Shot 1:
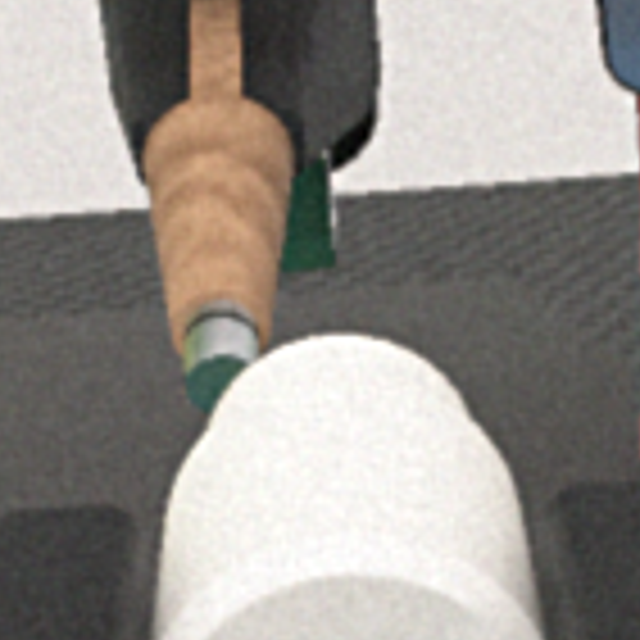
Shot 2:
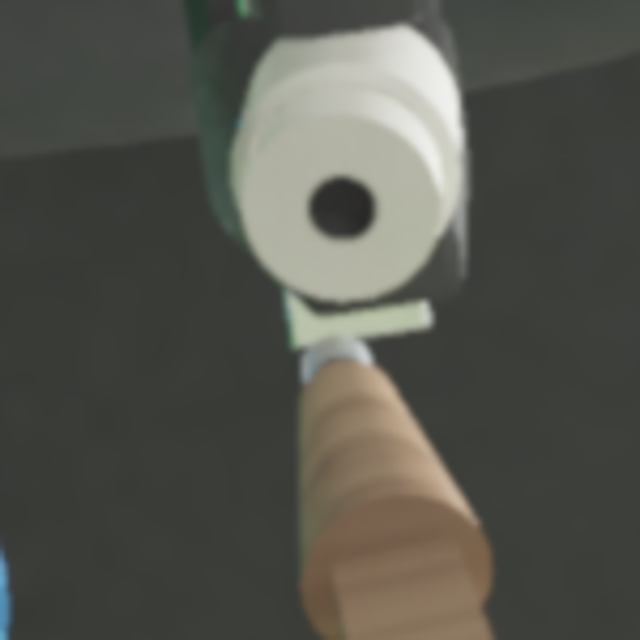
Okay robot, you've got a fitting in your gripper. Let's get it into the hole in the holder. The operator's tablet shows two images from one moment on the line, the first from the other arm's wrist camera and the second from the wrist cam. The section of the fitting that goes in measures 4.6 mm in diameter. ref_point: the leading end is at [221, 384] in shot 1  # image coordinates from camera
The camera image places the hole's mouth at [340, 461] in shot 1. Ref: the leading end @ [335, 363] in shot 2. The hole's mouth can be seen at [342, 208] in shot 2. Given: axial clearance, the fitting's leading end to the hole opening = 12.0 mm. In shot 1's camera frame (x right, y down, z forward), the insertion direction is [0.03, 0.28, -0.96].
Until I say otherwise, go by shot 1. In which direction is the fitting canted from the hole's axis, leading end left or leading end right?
Right
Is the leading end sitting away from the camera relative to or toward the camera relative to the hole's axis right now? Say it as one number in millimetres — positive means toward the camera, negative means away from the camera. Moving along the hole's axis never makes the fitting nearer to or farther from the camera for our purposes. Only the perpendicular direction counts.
-1.4
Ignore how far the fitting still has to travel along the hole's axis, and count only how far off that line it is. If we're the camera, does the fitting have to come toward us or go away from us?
toward us
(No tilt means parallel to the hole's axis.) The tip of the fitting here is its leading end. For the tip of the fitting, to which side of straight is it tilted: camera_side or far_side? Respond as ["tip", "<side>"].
["tip", "far_side"]
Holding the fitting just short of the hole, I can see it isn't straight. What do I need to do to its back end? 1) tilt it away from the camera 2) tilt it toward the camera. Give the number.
1
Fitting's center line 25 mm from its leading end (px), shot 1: [218, 178]
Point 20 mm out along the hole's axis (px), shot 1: [334, 310]
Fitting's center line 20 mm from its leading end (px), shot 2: [378, 511]
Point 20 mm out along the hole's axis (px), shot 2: [330, 319]
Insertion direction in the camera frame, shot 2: [-0.05, -0.37, 0.93]
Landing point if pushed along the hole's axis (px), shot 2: [341, 295]
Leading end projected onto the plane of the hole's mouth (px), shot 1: [213, 483]
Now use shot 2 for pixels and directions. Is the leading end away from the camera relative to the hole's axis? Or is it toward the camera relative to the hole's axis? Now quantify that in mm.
6.8 mm away
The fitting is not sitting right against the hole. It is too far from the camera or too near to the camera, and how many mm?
Too far from the camera, by 6.8 mm.
